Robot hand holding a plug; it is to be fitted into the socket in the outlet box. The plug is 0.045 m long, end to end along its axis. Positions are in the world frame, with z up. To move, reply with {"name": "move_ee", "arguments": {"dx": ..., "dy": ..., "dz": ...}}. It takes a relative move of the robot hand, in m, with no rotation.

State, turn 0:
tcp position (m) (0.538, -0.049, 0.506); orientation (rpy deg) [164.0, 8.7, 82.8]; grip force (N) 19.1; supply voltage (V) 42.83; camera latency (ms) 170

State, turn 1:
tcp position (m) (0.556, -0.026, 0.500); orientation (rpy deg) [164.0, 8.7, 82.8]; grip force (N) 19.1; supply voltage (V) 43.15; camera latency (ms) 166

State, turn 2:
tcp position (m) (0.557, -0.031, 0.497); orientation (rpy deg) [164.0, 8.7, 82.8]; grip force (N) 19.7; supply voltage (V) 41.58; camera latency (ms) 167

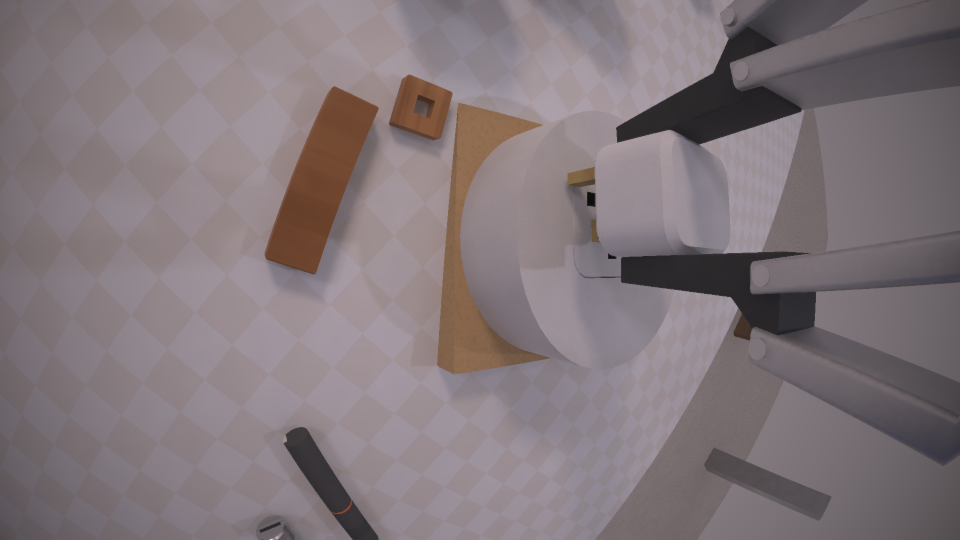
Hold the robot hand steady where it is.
{"name": "move_ee", "arguments": {"dx": 0.000, "dy": 0.000, "dz": 0.000}}
